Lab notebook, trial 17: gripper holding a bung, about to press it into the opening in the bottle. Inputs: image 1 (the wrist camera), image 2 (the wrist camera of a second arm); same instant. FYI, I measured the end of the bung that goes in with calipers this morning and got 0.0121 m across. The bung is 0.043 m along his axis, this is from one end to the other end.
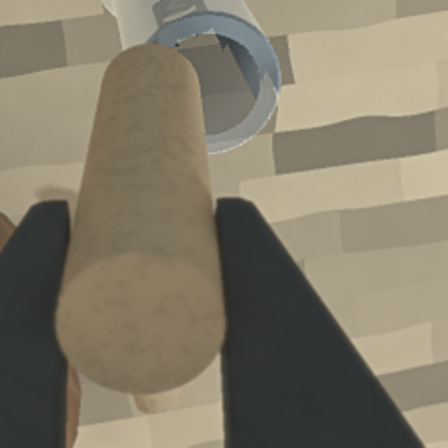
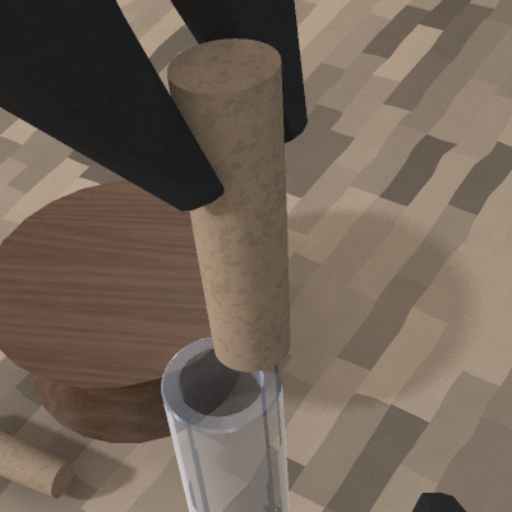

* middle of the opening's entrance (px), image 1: (207, 85)
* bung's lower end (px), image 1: (150, 88)
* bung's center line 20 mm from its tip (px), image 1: (146, 176)
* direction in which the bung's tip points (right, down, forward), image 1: [0.01, -0.35, 0.94]
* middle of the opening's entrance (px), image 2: (220, 380)
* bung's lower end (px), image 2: (252, 344)
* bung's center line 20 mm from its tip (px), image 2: (240, 232)
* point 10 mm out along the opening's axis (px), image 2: (214, 336)
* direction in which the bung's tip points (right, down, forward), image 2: [0.12, 0.72, 0.68]
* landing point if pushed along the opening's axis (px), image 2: (252, 353)
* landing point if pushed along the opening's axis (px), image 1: (149, 83)
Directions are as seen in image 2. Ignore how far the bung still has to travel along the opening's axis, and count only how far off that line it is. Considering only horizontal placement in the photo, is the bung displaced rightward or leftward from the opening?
It's displaced rightward.
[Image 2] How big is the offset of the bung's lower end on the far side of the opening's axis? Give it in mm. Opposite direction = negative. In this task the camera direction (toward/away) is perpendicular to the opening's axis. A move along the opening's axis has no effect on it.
4.3
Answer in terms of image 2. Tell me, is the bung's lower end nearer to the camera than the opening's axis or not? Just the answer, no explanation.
no
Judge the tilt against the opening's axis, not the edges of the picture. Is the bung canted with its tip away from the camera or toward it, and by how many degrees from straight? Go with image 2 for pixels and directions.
Tip toward the camera, 7.8°
